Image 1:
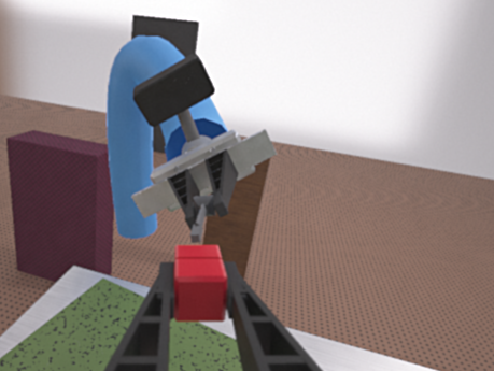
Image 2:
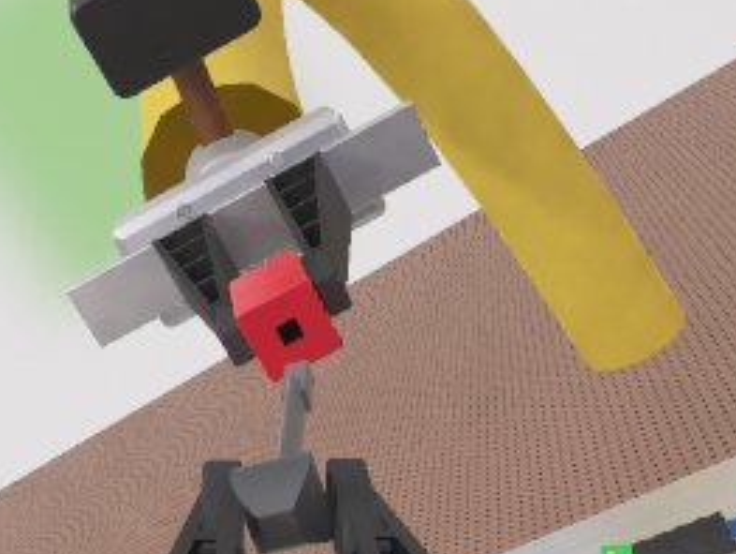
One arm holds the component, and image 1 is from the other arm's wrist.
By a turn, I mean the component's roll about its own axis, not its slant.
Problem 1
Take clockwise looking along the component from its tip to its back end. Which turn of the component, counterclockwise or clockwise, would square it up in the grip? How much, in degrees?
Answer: 18 degrees counterclockwise
